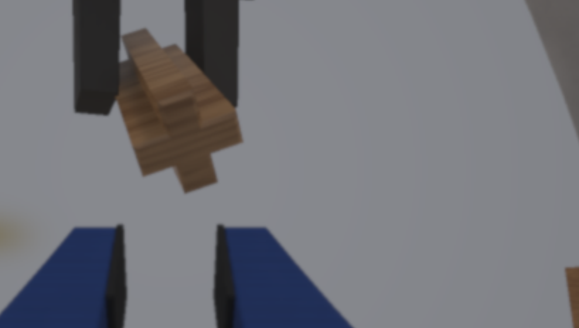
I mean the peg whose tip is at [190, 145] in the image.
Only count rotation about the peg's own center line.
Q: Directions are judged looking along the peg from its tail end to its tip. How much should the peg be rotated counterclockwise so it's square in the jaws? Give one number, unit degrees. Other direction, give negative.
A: 26
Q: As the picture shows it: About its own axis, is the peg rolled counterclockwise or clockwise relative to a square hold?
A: Counterclockwise
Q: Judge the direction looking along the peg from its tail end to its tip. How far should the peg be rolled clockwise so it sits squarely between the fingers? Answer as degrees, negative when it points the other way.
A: -26
